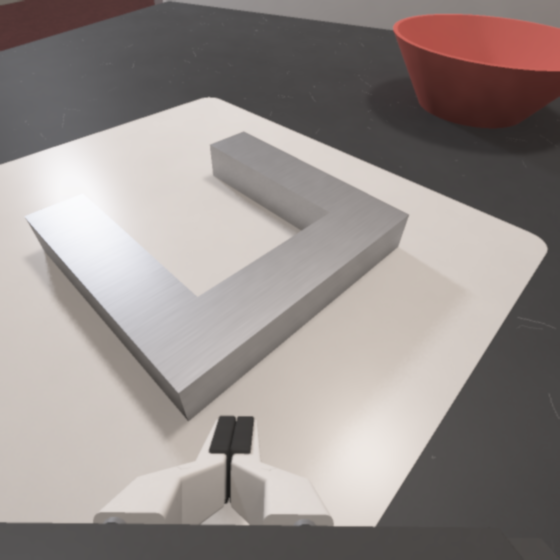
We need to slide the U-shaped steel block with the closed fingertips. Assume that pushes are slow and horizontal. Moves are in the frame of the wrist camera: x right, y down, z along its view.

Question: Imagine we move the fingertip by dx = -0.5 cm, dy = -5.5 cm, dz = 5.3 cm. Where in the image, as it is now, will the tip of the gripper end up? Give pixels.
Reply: (239, 269)

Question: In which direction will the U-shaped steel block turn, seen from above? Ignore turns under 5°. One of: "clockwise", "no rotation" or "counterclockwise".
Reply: clockwise

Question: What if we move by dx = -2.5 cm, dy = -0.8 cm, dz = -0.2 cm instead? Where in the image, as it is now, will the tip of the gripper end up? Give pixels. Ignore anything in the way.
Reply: (156, 416)
